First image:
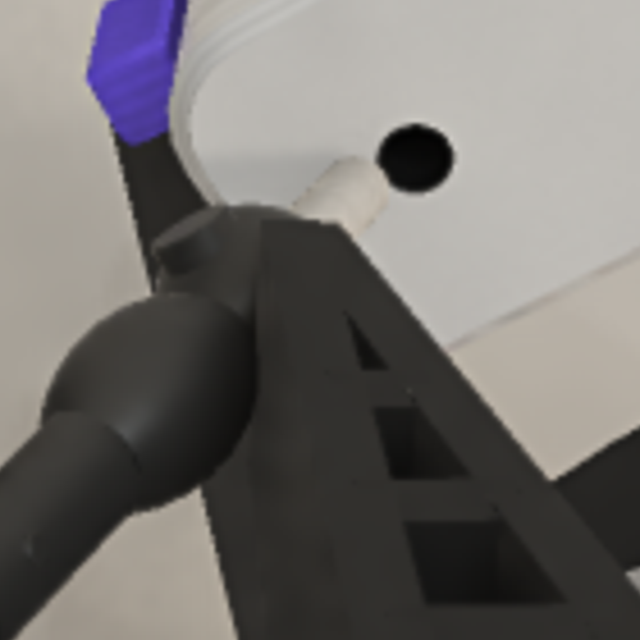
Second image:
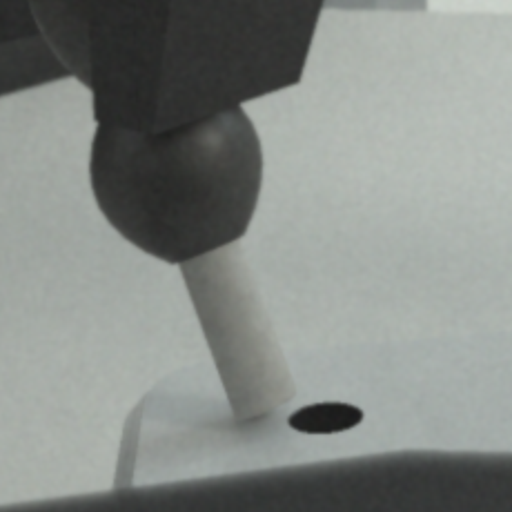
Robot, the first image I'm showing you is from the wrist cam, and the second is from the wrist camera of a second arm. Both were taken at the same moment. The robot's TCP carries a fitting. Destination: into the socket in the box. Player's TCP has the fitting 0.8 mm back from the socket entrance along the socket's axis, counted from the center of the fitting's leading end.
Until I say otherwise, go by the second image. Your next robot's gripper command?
Tilt the fitting's rear end 17° to the right and 12° nearer to the camera, pivoting on its tip. Shift the fitting 3.1 mm to the right. Then guide it straight in.
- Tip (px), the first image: x=359, y=186
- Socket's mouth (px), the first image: x=415, y=159
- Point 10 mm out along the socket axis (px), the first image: x=411, y=249
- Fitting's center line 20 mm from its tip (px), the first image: x=196, y=354
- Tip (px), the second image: x=266, y=405
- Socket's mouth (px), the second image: x=325, y=417
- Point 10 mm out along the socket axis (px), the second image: x=314, y=237
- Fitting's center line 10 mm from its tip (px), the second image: x=201, y=231
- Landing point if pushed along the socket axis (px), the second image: x=267, y=419
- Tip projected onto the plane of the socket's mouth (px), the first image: x=359, y=179
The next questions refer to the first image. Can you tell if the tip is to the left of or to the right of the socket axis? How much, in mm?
2.9 mm left
